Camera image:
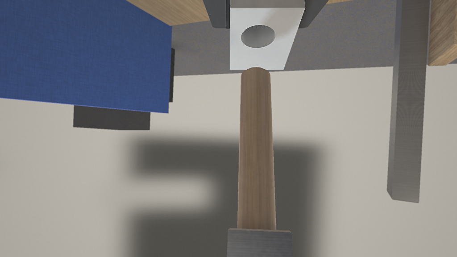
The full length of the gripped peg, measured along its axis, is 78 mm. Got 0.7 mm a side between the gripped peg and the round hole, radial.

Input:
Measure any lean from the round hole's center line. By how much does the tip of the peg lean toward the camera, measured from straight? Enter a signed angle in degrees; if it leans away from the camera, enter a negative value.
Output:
-6°
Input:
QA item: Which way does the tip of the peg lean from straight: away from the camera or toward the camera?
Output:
The tip leans 6° away from the camera.
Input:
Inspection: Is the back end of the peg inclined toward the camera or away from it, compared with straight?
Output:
The back end is inclined 6° toward the camera.
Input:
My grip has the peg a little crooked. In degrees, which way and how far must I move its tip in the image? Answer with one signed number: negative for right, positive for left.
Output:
2°
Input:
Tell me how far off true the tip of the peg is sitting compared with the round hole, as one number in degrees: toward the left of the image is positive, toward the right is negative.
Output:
-2°
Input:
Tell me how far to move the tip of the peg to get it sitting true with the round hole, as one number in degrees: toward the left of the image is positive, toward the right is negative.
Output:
2°
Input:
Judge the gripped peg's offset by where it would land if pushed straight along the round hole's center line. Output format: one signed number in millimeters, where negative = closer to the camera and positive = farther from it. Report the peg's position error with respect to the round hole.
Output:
8.9
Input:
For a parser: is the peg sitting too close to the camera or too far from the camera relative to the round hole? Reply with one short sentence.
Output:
It is too far from the camera.
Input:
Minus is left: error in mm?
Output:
-1.6 mm
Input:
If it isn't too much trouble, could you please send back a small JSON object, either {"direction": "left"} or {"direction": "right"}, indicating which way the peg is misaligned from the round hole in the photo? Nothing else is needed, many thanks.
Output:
{"direction": "left"}
